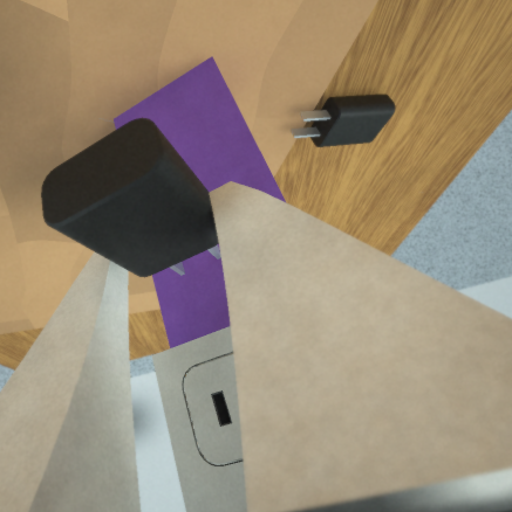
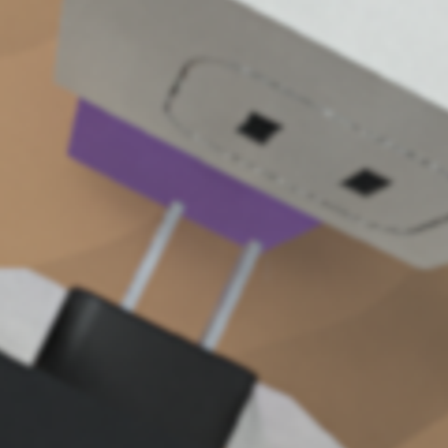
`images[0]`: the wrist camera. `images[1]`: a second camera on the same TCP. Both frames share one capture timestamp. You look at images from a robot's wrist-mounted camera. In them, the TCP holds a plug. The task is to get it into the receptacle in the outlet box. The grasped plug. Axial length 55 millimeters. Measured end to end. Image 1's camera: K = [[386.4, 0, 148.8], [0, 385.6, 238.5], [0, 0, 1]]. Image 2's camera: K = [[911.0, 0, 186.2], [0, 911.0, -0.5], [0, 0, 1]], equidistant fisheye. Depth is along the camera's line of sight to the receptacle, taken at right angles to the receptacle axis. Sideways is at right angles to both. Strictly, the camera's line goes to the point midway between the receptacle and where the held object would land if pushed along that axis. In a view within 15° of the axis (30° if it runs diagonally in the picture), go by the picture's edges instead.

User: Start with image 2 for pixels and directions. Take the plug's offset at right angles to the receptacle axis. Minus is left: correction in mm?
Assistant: 7 mm
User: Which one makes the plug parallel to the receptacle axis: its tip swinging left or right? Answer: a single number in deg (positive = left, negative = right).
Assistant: 0
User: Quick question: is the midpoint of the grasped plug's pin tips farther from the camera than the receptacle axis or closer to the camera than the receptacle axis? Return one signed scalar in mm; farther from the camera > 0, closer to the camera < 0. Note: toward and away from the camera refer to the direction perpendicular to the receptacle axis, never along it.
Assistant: +42
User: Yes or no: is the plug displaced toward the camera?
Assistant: No
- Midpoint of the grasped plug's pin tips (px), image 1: (198, 258)
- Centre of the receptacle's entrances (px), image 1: (243, 401)
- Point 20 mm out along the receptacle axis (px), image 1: (216, 399)
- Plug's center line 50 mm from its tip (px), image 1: (108, 182)
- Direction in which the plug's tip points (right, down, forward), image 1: [0.49, 0.36, 0.79]
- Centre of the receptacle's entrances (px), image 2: (312, 156)
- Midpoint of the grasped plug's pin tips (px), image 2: (215, 224)
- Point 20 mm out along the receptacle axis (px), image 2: (232, 332)
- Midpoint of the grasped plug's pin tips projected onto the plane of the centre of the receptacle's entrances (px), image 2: (219, 217)
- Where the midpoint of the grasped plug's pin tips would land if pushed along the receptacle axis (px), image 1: (200, 259)
